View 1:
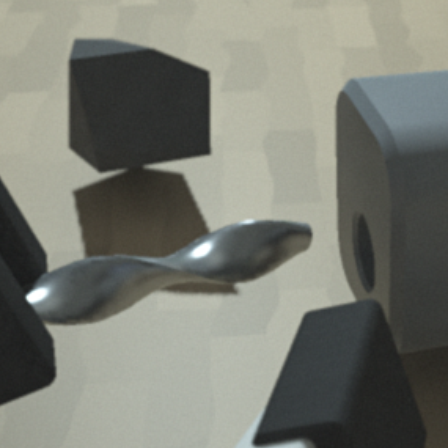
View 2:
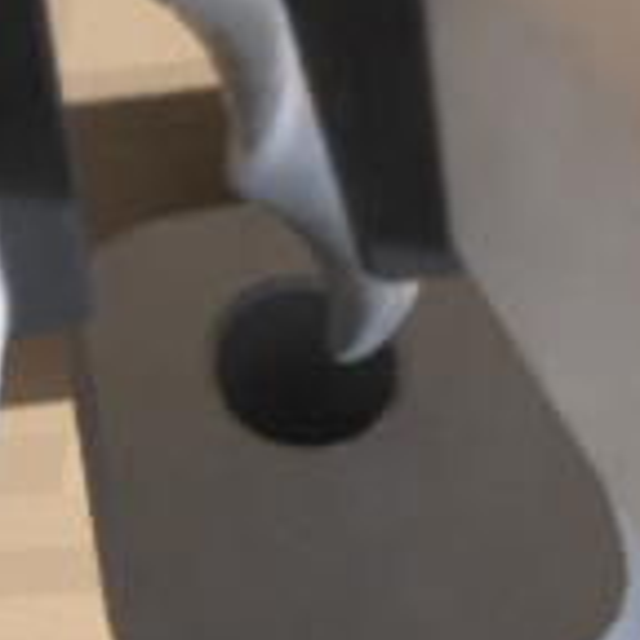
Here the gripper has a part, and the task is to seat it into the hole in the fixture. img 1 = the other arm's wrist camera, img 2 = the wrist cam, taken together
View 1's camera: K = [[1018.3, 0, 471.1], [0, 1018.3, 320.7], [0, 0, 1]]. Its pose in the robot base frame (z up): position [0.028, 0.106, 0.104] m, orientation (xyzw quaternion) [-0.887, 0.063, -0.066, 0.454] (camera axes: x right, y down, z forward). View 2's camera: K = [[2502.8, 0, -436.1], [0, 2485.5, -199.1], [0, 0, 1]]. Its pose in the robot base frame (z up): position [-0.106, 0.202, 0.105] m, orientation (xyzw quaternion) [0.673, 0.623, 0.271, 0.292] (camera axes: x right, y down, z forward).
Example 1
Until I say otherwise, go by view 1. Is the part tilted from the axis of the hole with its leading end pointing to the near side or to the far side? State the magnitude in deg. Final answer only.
Far side, 10°

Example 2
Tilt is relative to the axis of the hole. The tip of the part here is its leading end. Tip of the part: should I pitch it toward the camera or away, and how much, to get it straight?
Toward, 10°

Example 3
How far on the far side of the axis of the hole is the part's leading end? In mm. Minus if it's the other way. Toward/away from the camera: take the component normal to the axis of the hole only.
3

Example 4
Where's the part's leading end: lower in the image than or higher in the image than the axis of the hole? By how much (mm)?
Higher, 3 mm

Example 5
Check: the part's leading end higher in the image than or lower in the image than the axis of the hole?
Higher
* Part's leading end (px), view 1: (303, 237)
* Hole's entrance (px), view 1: (363, 251)
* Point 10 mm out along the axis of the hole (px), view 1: (298, 261)
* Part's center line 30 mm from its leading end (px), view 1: (104, 287)
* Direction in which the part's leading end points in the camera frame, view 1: [0.84, -0.27, 0.46]
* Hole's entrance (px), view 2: (304, 361)
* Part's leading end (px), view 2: (374, 303)
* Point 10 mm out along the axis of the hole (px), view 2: (295, 280)
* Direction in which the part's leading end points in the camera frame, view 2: [0.45, 0.61, 0.65]
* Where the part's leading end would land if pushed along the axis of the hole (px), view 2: (379, 369)
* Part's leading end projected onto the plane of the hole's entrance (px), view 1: (355, 230)
